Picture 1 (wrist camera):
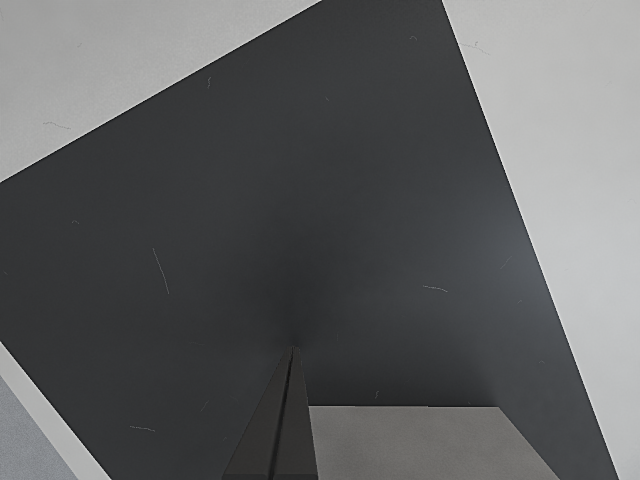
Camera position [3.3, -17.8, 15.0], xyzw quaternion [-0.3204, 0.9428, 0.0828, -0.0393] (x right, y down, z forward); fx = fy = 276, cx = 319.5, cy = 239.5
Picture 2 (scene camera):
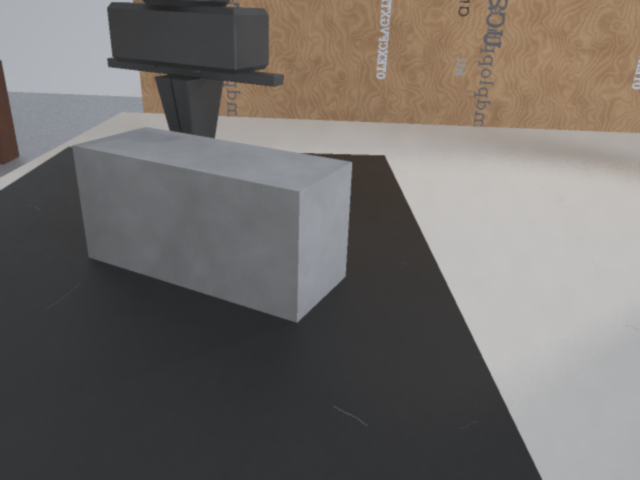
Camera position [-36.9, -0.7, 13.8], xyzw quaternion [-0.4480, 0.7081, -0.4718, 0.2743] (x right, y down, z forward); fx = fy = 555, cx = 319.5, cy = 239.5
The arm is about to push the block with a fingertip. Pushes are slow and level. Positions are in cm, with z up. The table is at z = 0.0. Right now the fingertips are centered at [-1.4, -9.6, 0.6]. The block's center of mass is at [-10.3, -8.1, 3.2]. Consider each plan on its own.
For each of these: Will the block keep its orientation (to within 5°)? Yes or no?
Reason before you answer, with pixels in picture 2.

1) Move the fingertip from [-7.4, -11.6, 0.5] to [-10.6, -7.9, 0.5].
Center of mass: [212, 212]
Path: [256, 230] to [211, 261]
The line of the push goes through the center of mass.
That leaves almost no lever to turn it.
Answer: Yes

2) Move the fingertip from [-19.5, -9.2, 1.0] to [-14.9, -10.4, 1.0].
Center of mass: [212, 212]
Path: [306, 332] to [287, 279]
Looking along the push, its line passes 3.3 cm right of the center of mass.
Pushing on the right turns it counterclockwise.
Answer: No

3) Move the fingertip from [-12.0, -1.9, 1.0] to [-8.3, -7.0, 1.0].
Center of mass: [212, 212]
Path: [95, 284] to [183, 238]
Looking along the push, its line passes 2.3 cm left of the center of mass.
Pushing on the left turns it clockwise.
Answer: No

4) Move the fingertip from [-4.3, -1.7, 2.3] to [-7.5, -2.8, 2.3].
Center of mass: [212, 212]
Path: [72, 205] to [100, 223]
Looking along the push, its line passes 4.1 cm right of the center of mass.
Pushing on the right turns it counterclockwise.
Answer: No

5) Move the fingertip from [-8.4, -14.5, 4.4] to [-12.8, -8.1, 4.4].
Center of mass: [212, 212]
Path: [308, 168] to [227, 206]
Looking along the push, its line passes 2.1 cm left of the center of mass.
Pushing on the left turns it clockwise.
Answer: No

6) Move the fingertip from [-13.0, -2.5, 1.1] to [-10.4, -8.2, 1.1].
Center of mass: [212, 212]
Path: [112, 291] to [217, 249]
Looking along the push, its line passes 0.2 cm right of the center of mass.
That leaves almost no lever to turn it.
Answer: Yes

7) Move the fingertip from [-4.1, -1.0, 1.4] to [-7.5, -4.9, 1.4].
Center of mass: [212, 212]
Path: [61, 222] to [142, 233]
The line of the push goes through the center of mass.
That leaves almost no lever to turn it.
Answer: Yes

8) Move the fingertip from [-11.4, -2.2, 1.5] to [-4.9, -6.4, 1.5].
Center of mass: [212, 212]
Path: [99, 269] to [159, 211]
Looking along the push, its line passes 4.4 cm left of the center of mass.
Pushing on the left turns it clockwise.
Answer: No
